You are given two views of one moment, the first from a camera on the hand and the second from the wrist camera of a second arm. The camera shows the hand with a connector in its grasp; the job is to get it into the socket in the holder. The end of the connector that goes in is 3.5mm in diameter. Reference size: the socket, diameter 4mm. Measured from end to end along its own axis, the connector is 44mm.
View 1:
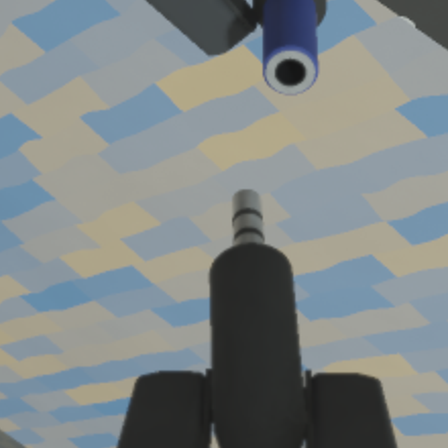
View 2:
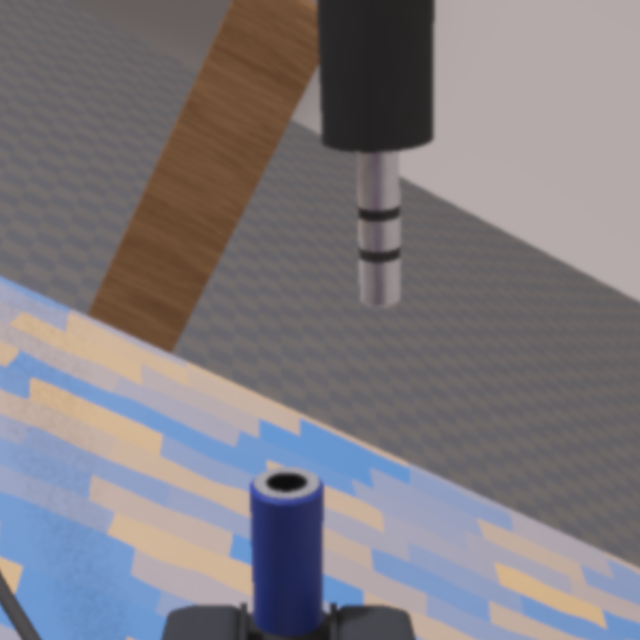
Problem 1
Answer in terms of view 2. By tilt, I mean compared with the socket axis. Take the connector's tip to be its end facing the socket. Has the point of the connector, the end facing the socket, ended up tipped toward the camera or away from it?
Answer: Toward the camera
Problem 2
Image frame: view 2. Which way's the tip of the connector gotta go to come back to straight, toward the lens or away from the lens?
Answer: Away
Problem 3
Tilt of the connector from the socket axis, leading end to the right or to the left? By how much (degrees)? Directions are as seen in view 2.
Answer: right, 2 degrees
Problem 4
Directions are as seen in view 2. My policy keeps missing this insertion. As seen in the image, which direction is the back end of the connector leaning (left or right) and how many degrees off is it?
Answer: Left, 2 degrees
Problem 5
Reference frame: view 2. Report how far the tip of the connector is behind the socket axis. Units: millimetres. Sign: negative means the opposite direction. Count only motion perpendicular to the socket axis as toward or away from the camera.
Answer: 2
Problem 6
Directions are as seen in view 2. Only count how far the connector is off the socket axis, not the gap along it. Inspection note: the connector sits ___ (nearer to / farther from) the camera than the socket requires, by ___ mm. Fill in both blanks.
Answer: Farther from, 2 mm
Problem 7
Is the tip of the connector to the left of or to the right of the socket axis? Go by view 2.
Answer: right
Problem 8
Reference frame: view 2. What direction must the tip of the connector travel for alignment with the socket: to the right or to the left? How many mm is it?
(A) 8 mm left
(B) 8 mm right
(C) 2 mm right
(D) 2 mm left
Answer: A
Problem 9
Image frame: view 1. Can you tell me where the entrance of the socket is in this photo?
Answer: [290, 72]
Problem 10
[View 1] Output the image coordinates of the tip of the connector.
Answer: [246, 198]
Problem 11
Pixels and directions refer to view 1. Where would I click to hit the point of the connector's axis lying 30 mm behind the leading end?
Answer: [257, 377]
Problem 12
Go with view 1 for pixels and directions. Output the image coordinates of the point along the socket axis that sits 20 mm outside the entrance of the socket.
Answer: [291, 167]
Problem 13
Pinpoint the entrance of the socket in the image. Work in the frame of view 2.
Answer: [286, 482]
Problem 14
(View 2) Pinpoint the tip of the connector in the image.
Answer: [380, 304]
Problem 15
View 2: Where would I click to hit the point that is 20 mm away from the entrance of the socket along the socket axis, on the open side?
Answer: [283, 275]
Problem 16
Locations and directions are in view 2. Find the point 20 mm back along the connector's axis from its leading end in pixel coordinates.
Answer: [376, 62]
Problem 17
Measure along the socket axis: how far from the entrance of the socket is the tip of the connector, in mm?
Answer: 17 mm
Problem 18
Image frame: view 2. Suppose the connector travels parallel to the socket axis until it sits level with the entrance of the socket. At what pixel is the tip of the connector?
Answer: [375, 473]
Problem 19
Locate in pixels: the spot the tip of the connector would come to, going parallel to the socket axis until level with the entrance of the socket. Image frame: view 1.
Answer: [248, 118]
